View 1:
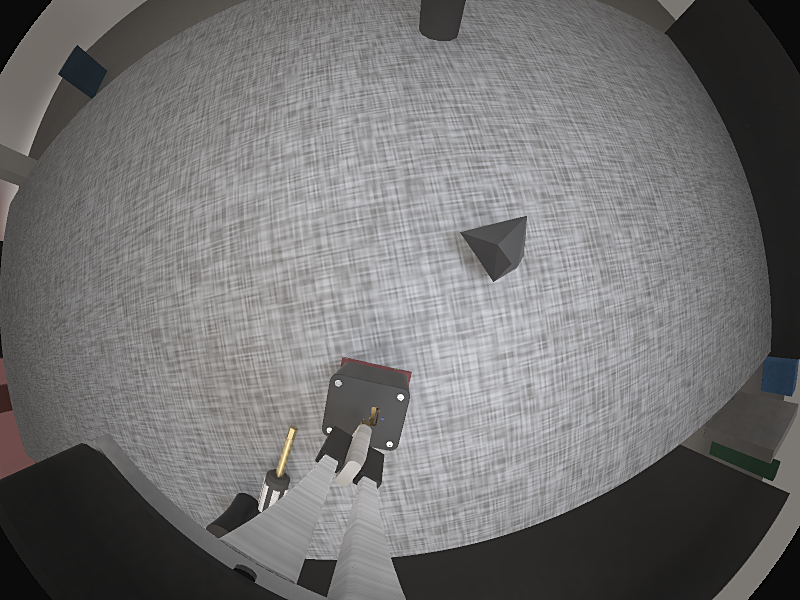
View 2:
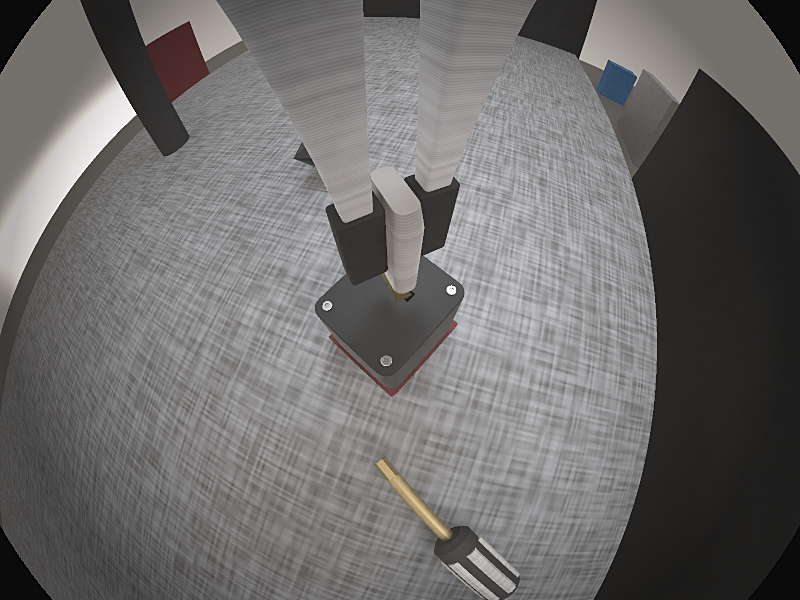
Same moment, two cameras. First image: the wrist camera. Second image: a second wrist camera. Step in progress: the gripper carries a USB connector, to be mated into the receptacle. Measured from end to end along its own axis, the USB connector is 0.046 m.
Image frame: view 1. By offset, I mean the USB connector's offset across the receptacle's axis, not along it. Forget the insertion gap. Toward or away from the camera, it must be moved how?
Toward the camera
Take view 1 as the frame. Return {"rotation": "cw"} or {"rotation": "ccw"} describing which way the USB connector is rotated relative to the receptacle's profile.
{"rotation": "cw"}
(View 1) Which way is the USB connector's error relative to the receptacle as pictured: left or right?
Left
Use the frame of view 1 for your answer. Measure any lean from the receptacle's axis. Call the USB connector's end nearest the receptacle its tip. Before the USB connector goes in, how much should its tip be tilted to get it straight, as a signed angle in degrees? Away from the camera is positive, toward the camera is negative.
+2°
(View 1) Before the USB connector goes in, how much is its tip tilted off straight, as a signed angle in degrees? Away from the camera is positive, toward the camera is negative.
-2°
